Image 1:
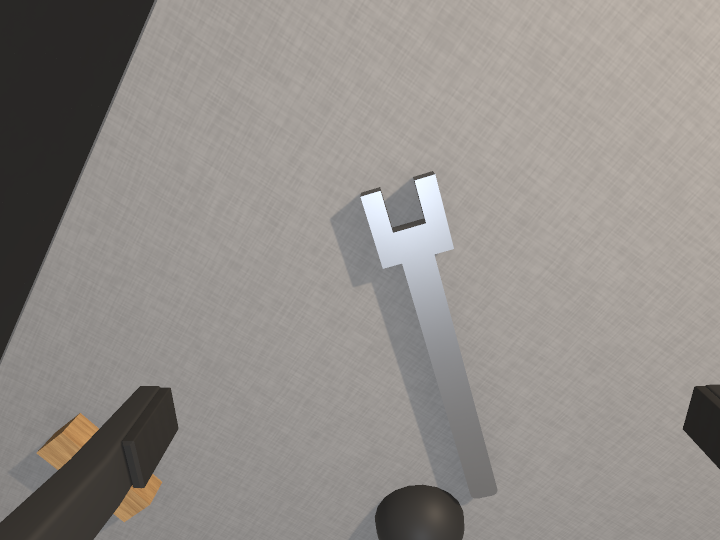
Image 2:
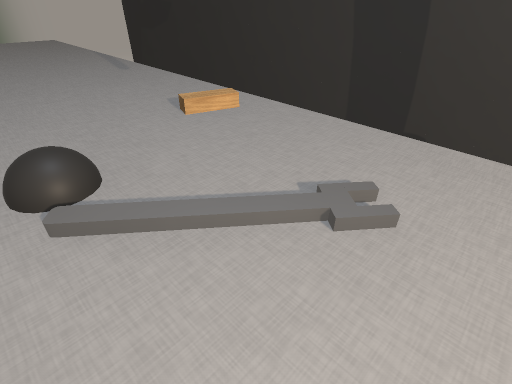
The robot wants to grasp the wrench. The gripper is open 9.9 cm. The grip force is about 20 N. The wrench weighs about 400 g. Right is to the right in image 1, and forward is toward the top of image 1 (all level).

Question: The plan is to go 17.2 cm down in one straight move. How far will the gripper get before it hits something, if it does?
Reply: All the way
